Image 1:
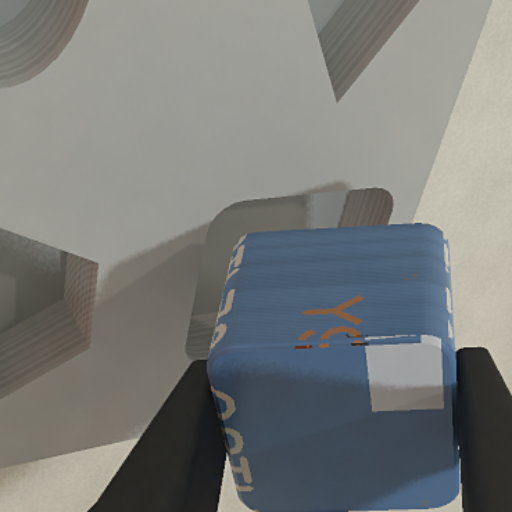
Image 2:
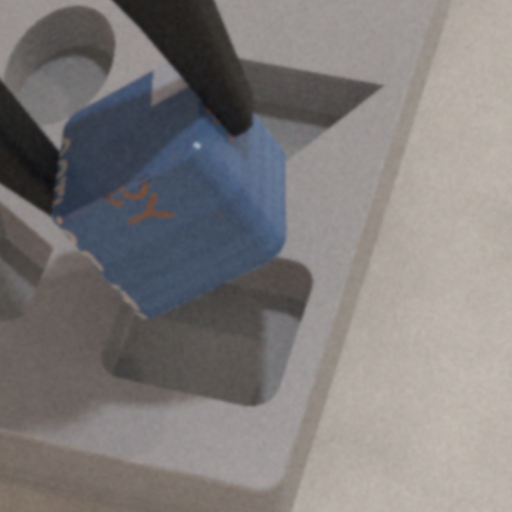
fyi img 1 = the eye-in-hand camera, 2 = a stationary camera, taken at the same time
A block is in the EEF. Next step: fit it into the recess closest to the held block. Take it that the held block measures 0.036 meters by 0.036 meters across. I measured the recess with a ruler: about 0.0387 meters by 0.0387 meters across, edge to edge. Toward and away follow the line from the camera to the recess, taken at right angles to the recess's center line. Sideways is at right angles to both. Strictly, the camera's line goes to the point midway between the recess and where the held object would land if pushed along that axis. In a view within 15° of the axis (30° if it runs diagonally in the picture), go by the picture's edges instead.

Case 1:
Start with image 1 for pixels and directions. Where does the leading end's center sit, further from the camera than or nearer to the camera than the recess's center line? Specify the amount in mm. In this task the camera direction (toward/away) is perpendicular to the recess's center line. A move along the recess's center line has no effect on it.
Nearer, 5.9 mm
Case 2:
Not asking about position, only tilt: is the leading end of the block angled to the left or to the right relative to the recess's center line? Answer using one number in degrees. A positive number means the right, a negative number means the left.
23
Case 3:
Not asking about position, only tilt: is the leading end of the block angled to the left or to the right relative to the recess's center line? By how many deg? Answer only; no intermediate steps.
Right, 23°
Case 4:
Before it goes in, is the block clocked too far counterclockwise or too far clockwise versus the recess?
counterclockwise
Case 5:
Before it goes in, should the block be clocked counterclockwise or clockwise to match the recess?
clockwise
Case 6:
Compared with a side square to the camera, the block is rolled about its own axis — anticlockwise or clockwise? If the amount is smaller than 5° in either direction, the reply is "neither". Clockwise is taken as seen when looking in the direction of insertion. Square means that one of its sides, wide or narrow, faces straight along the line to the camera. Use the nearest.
Anticlockwise
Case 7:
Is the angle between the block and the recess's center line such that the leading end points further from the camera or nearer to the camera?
Further
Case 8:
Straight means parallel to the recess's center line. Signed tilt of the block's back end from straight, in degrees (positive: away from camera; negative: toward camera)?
-24°
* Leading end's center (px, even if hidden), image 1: (348, 313)
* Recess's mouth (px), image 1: (289, 278)
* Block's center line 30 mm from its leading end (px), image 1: (339, 430)
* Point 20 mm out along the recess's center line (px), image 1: (339, 348)
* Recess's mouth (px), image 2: (207, 318)
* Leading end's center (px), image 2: (214, 234)
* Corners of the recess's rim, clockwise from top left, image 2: (148, 230), (319, 265), (271, 412), (92, 372)
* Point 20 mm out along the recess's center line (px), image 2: (202, 260)
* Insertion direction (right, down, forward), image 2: [0.06, 0.58, 0.81]
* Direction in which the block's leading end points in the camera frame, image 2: [0.56, 0.63, 0.54]
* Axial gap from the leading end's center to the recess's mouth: 19.1 mm
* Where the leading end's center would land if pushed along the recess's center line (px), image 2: (218, 289)
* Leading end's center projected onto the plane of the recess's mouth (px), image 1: (298, 246)
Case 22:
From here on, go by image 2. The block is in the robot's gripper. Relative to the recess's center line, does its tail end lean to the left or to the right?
Left
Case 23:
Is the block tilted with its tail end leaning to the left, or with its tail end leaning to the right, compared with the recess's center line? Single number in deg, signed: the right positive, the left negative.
-30
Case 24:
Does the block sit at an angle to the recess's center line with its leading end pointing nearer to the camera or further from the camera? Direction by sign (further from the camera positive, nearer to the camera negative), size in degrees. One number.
-15
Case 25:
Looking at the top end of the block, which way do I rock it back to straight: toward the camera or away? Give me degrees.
Toward the camera, 15°
